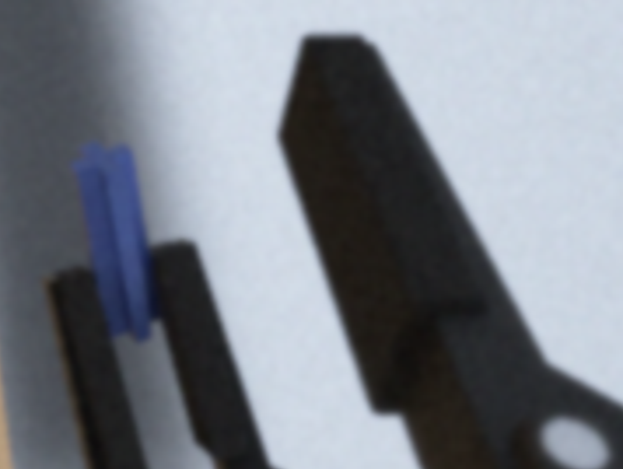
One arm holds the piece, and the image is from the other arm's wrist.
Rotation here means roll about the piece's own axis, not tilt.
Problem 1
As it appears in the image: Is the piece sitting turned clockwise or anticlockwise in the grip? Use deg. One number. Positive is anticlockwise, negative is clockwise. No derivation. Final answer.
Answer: 10
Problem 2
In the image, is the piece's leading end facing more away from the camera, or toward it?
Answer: toward
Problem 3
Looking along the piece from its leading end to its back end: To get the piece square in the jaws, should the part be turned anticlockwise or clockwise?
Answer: clockwise
